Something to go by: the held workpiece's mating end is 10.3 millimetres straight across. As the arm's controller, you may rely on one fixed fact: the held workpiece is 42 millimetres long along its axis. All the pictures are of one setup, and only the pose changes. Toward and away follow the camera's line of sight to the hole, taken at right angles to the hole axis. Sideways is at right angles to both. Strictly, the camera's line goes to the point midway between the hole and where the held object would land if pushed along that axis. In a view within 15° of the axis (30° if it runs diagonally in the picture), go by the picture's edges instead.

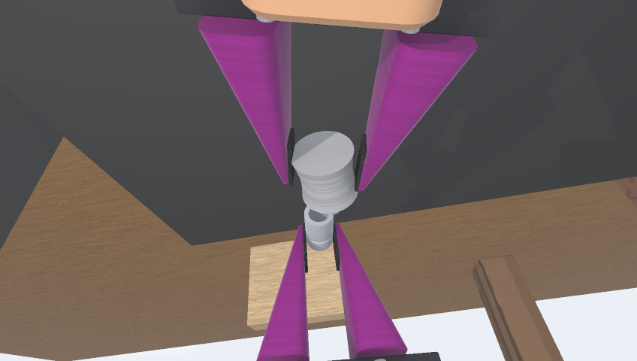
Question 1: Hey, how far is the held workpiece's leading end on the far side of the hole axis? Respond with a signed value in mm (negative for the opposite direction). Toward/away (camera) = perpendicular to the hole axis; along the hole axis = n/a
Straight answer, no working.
-0.2
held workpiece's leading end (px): (334, 209)
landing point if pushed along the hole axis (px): (334, 213)
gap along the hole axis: 3.3 mm

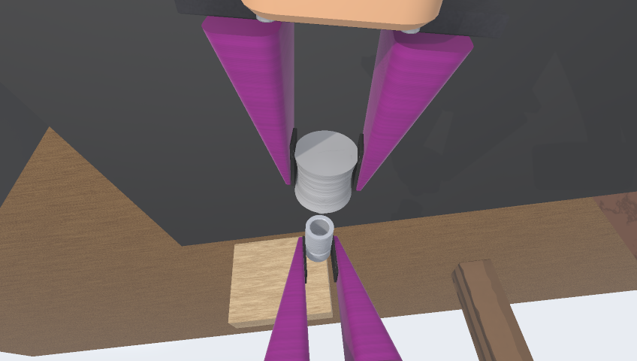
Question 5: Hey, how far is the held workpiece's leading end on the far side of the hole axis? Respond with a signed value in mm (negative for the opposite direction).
+2.4
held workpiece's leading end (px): (321, 209)
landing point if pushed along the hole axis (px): (320, 223)
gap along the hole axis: 13.6 mm

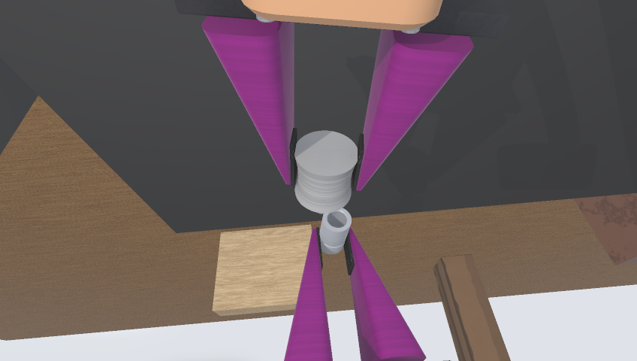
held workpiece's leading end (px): (321, 209)
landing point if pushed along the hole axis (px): (320, 215)
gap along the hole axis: 6.1 mm

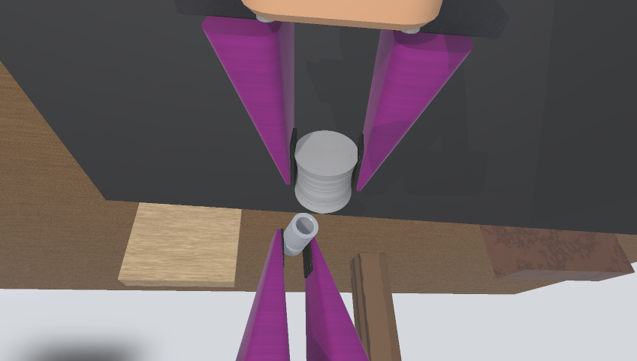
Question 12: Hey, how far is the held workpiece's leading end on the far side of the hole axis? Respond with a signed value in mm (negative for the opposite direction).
+2.3
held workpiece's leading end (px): (321, 209)
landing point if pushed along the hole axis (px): (309, 224)
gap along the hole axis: 18.0 mm

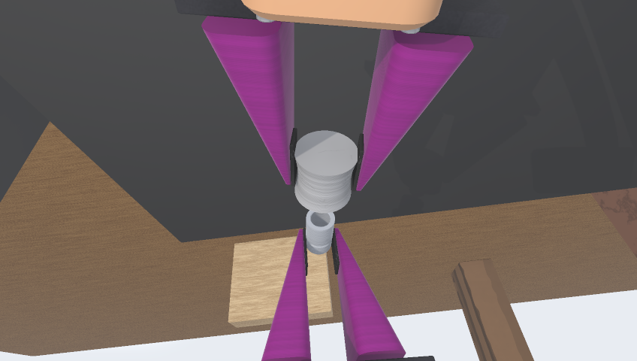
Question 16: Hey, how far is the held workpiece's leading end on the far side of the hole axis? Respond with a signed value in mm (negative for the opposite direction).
-0.1
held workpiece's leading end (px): (321, 209)
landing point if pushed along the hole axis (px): (320, 218)
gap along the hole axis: 8.5 mm

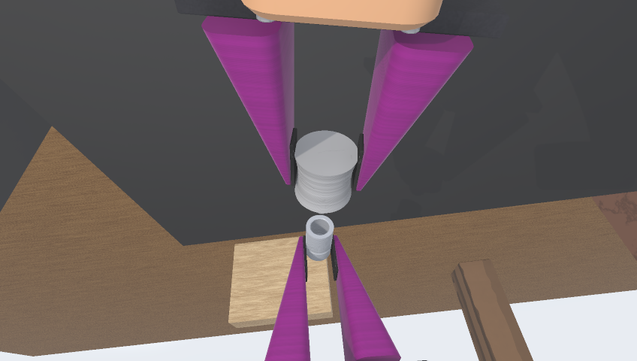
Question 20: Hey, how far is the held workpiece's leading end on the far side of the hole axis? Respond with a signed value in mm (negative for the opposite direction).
0.0
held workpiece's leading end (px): (321, 209)
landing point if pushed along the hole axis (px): (319, 226)
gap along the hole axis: 16.9 mm

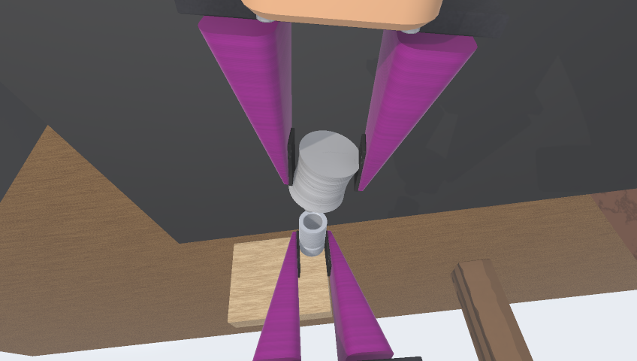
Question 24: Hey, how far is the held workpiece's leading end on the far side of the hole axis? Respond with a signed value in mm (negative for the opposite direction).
-0.1
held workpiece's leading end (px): (309, 207)
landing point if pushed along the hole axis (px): (309, 221)
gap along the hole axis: 12.8 mm

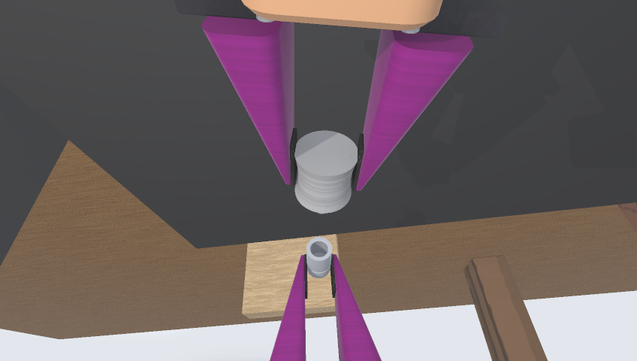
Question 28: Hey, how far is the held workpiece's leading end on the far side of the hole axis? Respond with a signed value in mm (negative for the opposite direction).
+4.0
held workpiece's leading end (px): (321, 209)
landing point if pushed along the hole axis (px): (320, 242)
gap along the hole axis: 37.1 mm
